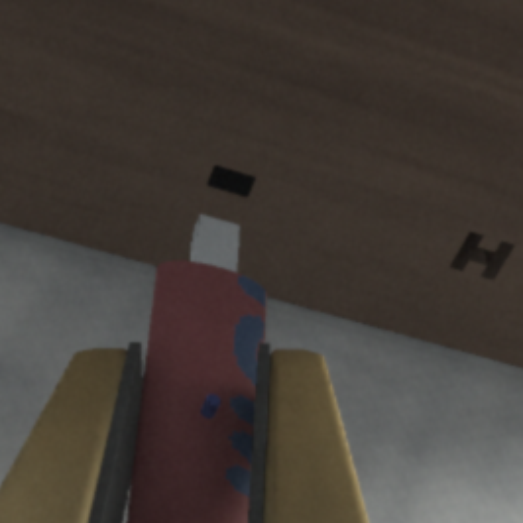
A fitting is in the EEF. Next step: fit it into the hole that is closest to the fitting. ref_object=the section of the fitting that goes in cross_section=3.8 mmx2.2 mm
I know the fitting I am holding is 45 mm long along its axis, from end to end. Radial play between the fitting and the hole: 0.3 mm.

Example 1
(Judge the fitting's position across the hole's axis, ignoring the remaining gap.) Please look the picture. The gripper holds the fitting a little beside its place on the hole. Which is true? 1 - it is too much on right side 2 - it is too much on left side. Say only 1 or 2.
2
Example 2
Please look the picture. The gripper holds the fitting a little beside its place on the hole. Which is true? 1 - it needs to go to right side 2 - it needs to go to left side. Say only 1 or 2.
1
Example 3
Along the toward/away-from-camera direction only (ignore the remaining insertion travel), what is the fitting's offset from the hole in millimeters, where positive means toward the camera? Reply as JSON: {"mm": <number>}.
{"mm": 3}
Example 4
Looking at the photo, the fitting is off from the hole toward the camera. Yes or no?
Yes
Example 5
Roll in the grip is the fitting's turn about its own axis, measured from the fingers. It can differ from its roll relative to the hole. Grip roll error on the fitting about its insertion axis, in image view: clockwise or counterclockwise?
clockwise
